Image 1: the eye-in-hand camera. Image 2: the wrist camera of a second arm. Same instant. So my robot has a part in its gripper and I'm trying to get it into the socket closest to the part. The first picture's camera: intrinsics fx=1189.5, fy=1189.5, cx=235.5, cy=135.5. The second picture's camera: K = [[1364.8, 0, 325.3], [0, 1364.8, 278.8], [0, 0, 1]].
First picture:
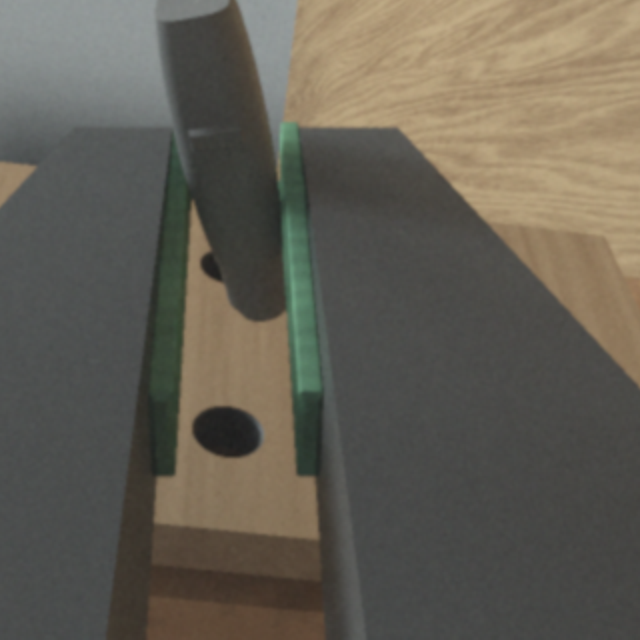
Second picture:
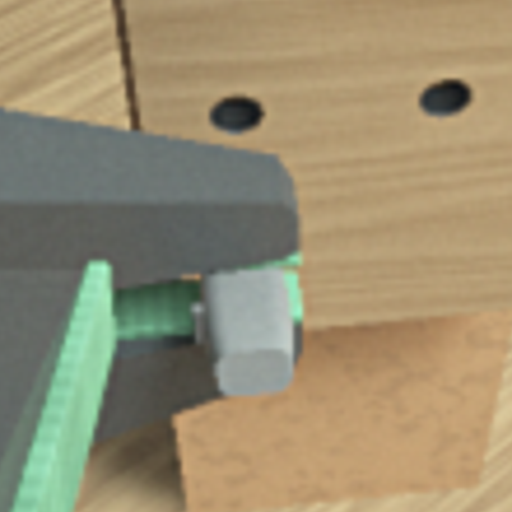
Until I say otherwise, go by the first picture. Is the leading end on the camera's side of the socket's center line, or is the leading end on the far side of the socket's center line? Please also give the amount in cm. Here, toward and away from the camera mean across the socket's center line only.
0.16 cm to the camera's side
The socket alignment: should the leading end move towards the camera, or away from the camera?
away
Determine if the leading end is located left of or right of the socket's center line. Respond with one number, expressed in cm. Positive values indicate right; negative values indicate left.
0.11
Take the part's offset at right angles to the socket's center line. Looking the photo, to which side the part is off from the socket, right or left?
Right
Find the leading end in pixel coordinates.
x=264, y=306
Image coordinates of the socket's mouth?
x=228, y=431
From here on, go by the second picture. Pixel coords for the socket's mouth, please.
x=236, y=115
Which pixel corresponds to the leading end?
x=233, y=222
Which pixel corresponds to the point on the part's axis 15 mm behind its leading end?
x=244, y=296
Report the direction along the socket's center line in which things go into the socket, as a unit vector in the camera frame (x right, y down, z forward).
[-0.12, -0.80, 0.59]
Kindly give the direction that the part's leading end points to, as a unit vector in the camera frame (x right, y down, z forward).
[-0.13, -0.55, 0.82]
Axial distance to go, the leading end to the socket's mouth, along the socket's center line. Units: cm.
1.58 cm
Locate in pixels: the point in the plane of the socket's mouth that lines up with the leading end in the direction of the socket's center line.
x=223, y=121
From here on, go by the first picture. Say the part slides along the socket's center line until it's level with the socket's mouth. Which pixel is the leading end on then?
x=237, y=445
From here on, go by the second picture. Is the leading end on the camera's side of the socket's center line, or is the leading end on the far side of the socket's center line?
far side
